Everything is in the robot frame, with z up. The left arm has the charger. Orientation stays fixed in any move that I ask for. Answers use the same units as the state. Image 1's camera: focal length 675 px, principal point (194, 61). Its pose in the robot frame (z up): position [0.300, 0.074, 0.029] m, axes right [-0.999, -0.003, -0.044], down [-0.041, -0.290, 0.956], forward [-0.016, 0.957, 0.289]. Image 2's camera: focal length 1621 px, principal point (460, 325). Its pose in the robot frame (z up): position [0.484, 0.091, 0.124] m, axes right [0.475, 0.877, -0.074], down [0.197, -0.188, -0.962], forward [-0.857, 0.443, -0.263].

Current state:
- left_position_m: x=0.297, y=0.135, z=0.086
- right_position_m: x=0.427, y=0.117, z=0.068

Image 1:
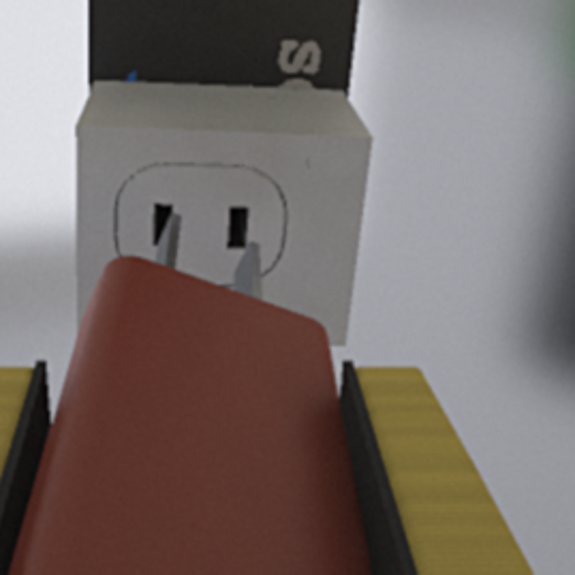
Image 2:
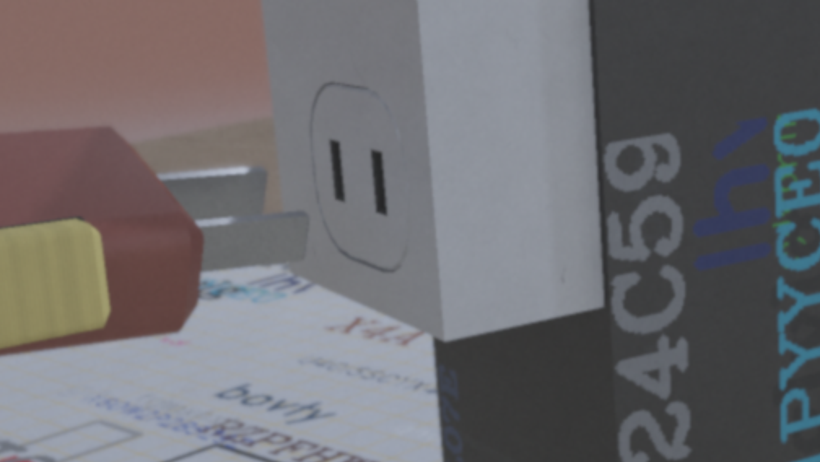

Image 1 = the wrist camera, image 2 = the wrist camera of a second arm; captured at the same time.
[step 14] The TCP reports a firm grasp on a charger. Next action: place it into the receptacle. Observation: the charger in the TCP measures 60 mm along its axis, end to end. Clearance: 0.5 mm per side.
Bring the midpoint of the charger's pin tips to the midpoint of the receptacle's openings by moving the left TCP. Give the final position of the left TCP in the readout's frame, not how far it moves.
x=0.298, y=0.145, z=0.089
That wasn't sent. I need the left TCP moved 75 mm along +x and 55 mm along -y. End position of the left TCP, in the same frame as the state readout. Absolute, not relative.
x=0.372, y=0.080, z=0.086
